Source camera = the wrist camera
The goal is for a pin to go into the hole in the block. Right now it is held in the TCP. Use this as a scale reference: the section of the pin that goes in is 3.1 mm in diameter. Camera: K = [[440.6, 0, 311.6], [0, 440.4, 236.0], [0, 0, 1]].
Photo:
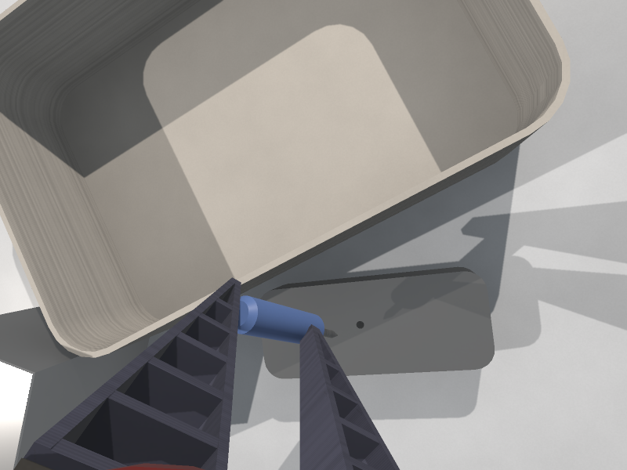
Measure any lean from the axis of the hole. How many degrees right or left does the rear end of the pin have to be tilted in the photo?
20° right.

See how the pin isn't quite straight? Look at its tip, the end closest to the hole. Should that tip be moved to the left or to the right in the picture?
Left

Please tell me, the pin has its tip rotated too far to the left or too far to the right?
Too far to the right.

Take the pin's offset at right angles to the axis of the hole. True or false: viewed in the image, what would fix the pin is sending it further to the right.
True

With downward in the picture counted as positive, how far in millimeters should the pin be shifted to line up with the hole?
-1.0 mm

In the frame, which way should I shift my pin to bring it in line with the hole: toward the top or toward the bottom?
top

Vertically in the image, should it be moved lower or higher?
Higher

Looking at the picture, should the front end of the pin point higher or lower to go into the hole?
higher
